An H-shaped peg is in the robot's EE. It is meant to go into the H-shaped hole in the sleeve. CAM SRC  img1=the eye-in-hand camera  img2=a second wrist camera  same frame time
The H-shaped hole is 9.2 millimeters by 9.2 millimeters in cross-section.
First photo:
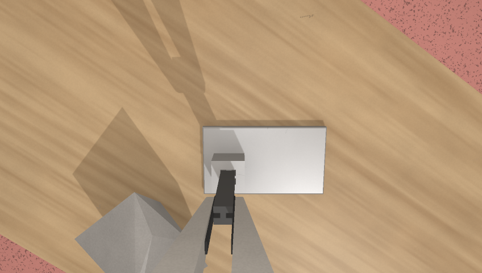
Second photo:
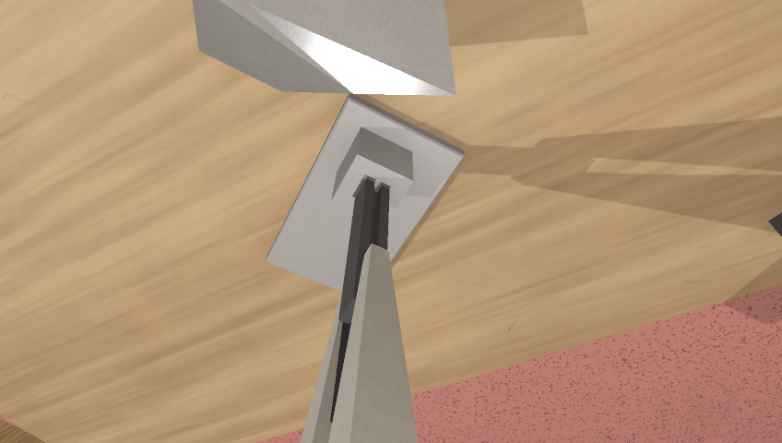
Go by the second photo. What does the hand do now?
It's lined up and straight, so push it straight in.
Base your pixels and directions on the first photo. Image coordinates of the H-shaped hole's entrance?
(228, 177)
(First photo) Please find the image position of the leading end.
(227, 177)
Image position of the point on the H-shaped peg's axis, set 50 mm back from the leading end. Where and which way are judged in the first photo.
(223, 212)
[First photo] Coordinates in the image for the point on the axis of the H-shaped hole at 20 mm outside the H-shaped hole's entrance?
(226, 188)
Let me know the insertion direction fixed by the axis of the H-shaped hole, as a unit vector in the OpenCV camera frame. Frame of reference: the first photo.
[0.00, -0.19, 0.98]
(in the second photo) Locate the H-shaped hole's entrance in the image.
(371, 191)
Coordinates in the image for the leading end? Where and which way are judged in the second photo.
(372, 193)
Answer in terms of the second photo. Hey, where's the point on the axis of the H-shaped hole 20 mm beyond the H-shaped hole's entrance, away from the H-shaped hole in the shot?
(368, 228)
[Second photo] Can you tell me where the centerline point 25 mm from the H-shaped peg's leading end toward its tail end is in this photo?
(368, 242)
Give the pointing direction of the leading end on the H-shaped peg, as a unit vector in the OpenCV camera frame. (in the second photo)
[0.02, -0.59, 0.81]
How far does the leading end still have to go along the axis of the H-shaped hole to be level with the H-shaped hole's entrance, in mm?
1.3 mm
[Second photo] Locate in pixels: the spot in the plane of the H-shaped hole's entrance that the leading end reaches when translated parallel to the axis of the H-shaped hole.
(372, 191)
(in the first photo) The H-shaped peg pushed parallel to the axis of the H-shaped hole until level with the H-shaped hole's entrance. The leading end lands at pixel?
(227, 176)
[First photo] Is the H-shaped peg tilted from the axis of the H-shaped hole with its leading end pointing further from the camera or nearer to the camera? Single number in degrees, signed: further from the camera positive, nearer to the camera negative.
0
